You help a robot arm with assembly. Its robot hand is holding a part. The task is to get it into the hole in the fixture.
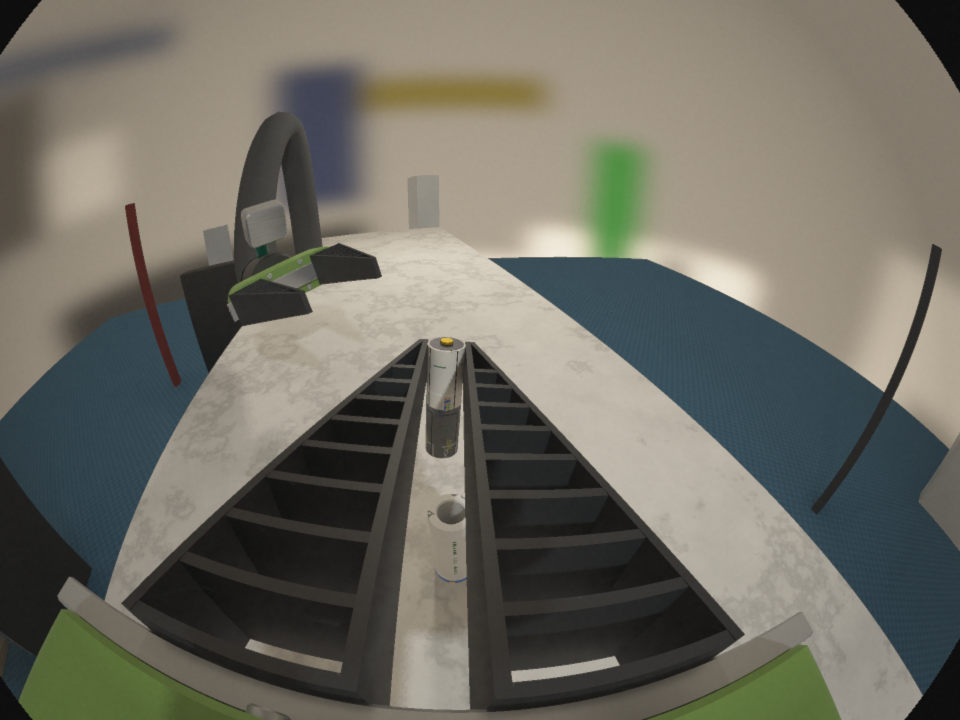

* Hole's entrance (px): (451, 511)
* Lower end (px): (441, 448)
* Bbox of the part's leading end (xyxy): [425, 439, 457, 459]
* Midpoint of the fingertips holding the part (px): (446, 357)
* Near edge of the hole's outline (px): (451, 523)
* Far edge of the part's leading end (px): (441, 439)
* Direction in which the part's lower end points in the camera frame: [-0.08, 0.90, 0.43]
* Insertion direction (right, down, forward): [-0.01, 0.87, 0.50]
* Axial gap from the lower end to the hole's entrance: 38.9 mm
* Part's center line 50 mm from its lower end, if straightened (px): (436, 347)
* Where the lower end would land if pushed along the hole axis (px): (444, 502)
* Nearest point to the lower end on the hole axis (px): (448, 458)
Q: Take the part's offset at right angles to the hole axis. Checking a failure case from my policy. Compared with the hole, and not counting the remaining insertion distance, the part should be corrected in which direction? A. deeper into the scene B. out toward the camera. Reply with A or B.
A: B
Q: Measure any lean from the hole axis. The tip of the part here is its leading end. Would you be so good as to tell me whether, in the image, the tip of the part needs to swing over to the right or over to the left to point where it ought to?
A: It needs to swing 4.3° over to the right.
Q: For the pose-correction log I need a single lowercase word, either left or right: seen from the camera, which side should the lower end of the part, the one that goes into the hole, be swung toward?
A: right
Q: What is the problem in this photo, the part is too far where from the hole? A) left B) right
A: A
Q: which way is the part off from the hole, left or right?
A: left
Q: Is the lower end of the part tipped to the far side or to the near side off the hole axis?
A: Near side
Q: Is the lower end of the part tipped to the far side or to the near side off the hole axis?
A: Near side
